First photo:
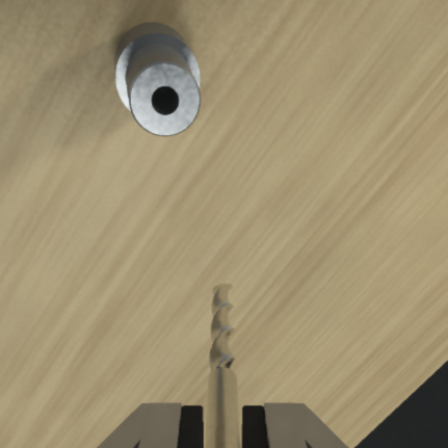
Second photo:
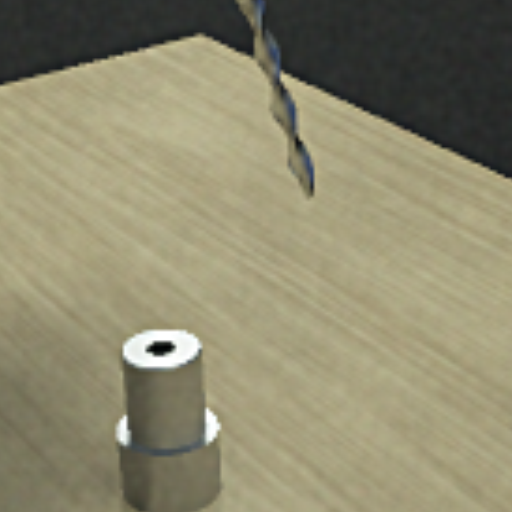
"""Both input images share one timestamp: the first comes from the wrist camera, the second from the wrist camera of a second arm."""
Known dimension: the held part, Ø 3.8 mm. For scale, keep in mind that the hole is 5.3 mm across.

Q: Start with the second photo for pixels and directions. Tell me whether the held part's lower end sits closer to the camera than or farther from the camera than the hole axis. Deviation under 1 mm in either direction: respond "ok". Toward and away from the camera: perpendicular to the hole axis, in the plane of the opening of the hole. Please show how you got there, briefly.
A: The second photo: leading end at (309, 193), hole at (161, 348)
The first photo: leading end at (222, 288), hole at (165, 100)
Let g be the gap along the axis, d the offset away from the second photo's camera, and s the offset to the right in the second photo
s ≈ 25.3 mm
In the second photo it looks 22.4 mm out along the axis: 0.87 g + 0.49 d - 0.03 s = 22.4
In the first photo it looks -0.7 mm across the axis (right is positive): 0.99 d + 0.12 s = -0.7
Solving: g = 28.7 mm, d = -3.8 mm
Answer: Closer

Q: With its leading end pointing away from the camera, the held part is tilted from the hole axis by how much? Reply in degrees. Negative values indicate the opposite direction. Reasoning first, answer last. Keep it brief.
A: If it were straight, the held part would be seen about 66° from end-on
It's seen about 62° from end-on
Its tail end leans 66 - 62 = 4° closer to the camera, so its leading end points farther from the camera
Answer: 4

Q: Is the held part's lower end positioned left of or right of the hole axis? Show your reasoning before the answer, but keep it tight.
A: Leading end at (309, 193), hole at (161, 348)
Gap along the axis ≈ 28.7 mm
Pushed straight in, it lands at (312, 351)
Its miss has a component of 151.0 px right
Scale that way ≈ 5.96 px/mm
Offset = 151.0 / 5.96 = 25.3 mm
Answer: Right

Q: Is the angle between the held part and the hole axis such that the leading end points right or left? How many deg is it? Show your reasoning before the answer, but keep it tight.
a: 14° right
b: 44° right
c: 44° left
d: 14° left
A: Leading end at (309, 193)
30 mm back along its center line: (255, 19)
If it were straight, that would be at (305, 5)
The difference has a component of 51.1 px left
At about 6.87 px/mm, that's 51.1 / 6.87 = 7.4 mm
Its tail end leans asin(7.4 / 30) = 14° that way, so its leading end points right
Answer: a
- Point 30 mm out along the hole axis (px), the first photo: (183, 155)
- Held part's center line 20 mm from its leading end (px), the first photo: (222, 335)
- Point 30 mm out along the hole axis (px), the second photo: (148, 185)
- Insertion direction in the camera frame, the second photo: [0.07, 0.84, 0.54]
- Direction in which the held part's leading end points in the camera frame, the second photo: [0.31, 0.76, 0.57]
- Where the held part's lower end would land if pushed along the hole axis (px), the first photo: (200, 219)
